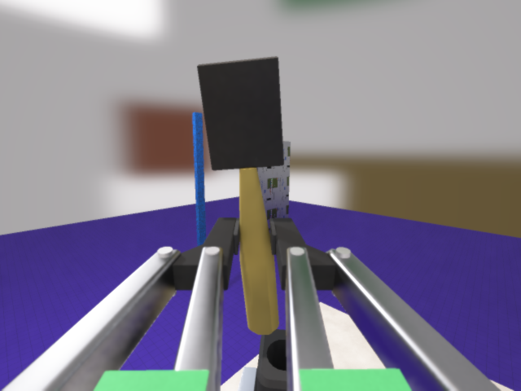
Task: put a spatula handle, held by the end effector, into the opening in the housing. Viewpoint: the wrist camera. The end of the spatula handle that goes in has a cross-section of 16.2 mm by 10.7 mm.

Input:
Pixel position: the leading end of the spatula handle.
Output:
[263, 329]
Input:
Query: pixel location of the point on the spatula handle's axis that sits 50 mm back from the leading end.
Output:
[255, 243]
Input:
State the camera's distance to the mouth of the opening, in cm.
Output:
15.7 cm
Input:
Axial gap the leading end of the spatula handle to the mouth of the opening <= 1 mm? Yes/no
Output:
no
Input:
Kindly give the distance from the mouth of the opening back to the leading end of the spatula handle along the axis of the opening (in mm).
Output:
15.0 mm
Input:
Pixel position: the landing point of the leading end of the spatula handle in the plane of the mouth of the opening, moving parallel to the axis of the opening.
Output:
[264, 352]
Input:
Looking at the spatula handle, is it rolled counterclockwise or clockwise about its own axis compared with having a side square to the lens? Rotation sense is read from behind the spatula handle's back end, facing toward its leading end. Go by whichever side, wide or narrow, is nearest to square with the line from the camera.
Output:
clockwise
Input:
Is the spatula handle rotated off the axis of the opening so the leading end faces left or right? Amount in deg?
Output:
right, 4 degrees
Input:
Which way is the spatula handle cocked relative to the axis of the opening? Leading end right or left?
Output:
right
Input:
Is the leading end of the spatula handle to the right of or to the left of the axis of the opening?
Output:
left
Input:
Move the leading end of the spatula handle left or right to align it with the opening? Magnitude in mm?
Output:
right, 13.3 mm
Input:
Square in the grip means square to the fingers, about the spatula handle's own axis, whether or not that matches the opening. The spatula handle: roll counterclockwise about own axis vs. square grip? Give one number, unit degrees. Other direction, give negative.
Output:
-4
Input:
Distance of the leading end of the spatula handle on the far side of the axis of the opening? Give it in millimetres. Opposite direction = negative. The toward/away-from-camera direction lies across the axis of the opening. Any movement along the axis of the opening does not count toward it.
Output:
0.6
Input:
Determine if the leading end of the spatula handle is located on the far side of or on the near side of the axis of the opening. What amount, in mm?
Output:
far side, 0.6 mm
